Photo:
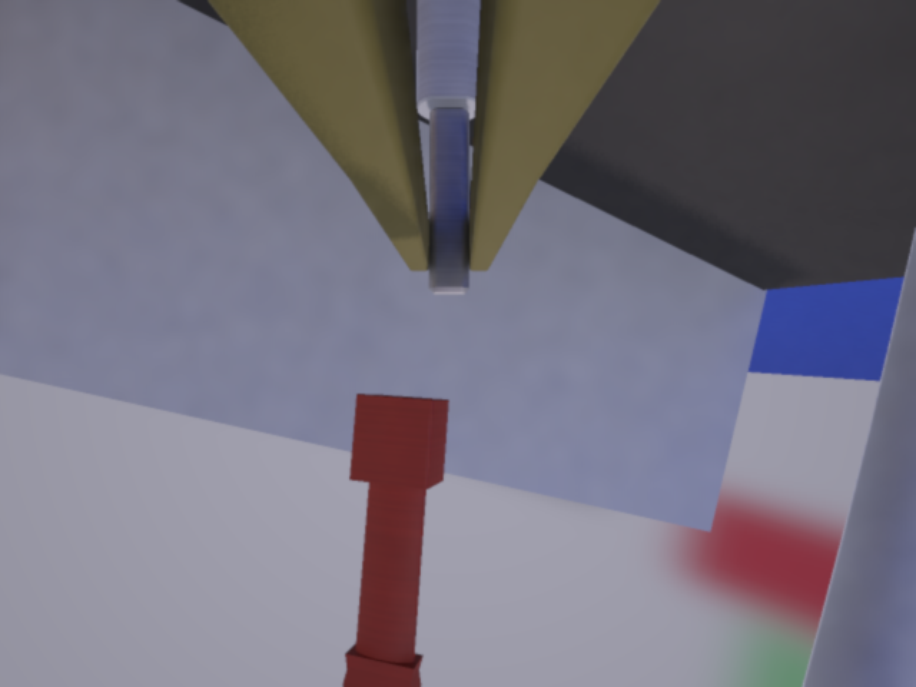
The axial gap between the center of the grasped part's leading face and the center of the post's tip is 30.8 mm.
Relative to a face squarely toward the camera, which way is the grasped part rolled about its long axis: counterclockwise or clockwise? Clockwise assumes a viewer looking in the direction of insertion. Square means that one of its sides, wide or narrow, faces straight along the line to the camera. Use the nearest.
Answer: counterclockwise
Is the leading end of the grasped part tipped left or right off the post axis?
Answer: right
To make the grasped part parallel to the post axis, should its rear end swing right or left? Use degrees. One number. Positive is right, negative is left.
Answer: 4
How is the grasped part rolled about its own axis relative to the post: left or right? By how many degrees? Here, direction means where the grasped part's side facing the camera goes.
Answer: left, 15 deg
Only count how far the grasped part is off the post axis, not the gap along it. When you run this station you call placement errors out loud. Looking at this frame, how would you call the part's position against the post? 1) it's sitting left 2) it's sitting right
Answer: 1
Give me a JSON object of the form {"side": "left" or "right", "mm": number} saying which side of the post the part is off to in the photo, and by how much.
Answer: {"side": "left", "mm": 12.9}
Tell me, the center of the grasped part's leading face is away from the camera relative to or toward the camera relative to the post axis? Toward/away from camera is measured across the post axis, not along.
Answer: toward
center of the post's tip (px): x=449, y=293
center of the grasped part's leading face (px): x=404, y=396
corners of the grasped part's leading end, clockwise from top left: x=354, y=393, x=378, y=394, x=450, y=399, x=433, y=399
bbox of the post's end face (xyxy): [432, 292, 465, 294]
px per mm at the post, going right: 3.3
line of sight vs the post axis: 79 deg
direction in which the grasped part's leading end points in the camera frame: [0.07, -0.99, 0.08]
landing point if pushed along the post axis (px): x=404, y=287
